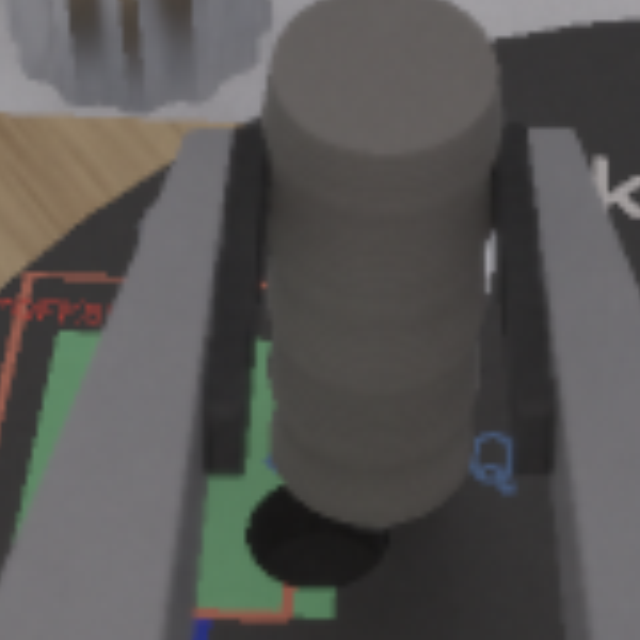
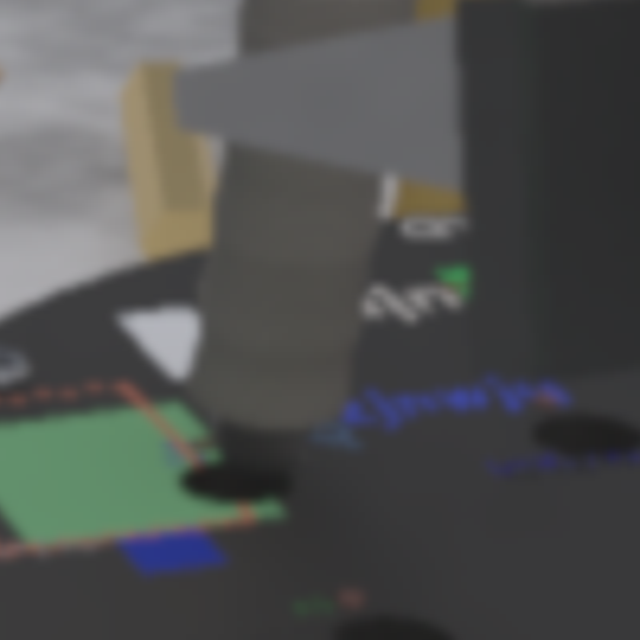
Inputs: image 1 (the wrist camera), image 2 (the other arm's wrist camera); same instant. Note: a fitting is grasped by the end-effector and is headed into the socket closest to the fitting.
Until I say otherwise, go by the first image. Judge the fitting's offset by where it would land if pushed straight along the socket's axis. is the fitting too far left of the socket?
no

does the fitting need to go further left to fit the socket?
yes

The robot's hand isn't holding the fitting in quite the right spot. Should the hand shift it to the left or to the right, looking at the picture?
It should shift it to the left.

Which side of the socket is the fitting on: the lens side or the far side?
the far side

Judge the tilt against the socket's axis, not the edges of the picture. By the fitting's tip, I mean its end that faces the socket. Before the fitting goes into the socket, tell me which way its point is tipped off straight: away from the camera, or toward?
Away

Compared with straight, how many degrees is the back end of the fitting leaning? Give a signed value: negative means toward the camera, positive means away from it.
-7°
